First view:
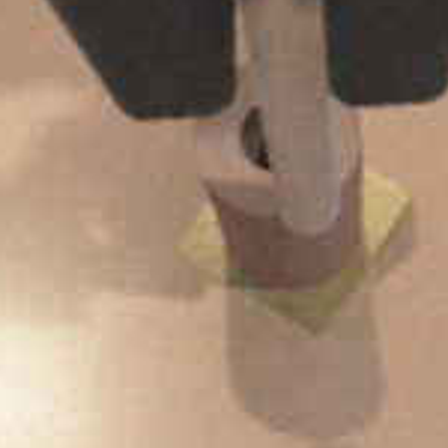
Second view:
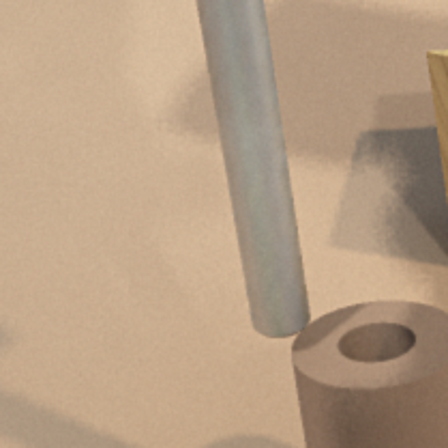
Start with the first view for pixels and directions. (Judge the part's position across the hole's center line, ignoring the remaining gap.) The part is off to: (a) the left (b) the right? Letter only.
b
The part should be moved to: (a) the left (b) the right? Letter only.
a
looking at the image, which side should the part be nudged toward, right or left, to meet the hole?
left
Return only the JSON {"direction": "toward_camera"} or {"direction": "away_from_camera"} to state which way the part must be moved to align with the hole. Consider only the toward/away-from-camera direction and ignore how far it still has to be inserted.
{"direction": "away_from_camera"}
